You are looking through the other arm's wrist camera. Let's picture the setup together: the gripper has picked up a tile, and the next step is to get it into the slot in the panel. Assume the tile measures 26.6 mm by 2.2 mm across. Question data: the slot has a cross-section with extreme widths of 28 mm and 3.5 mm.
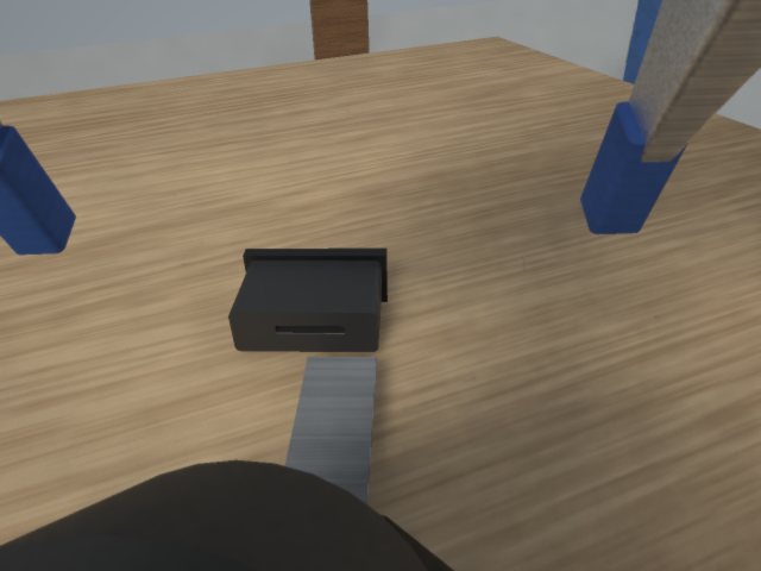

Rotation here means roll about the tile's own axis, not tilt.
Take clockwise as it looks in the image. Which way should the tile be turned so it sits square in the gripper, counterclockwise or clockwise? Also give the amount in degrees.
0 degrees
